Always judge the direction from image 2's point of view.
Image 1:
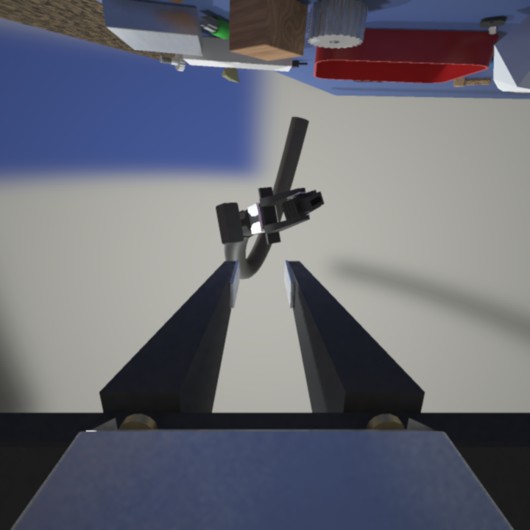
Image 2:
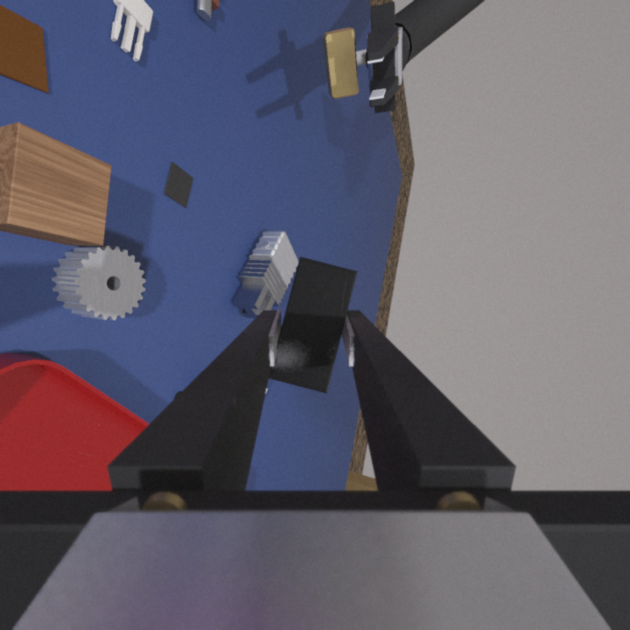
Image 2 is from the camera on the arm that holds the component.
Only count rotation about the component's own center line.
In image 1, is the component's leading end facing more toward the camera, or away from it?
toward
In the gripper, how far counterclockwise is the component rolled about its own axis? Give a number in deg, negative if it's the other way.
-15
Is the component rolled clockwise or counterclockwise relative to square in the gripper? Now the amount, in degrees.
clockwise, 15°
